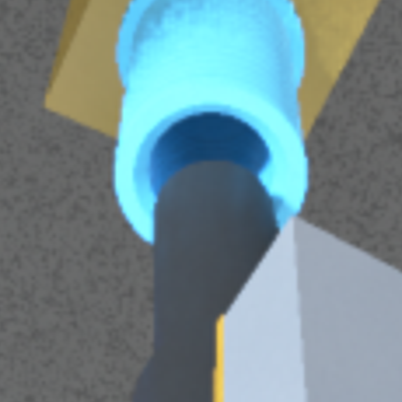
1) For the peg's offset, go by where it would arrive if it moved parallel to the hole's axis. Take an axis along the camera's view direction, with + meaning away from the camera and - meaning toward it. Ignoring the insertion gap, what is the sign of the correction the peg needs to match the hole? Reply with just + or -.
-
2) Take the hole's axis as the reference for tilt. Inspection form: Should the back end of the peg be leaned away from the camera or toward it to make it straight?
The back end should be leaned 4° away from the camera.
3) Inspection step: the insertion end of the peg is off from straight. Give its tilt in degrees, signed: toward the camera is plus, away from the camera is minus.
-4°
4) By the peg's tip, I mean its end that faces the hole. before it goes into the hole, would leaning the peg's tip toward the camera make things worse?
no
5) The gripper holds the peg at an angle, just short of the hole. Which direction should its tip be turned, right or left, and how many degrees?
Right, 2 degrees
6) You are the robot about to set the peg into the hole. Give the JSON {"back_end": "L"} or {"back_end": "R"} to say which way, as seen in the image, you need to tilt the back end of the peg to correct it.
{"back_end": "L"}
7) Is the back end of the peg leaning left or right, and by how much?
Right, 2°
